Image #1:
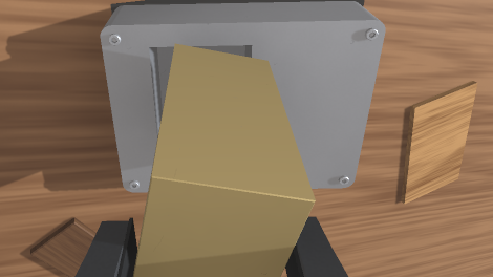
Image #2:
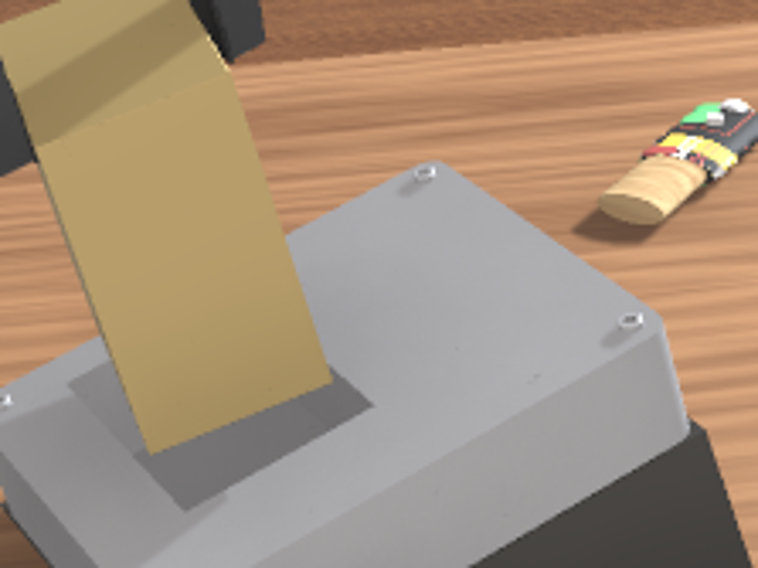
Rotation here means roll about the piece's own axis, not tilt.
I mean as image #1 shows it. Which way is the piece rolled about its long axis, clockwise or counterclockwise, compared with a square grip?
clockwise

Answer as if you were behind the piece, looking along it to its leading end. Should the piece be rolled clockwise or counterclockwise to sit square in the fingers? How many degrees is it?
13 degrees counterclockwise
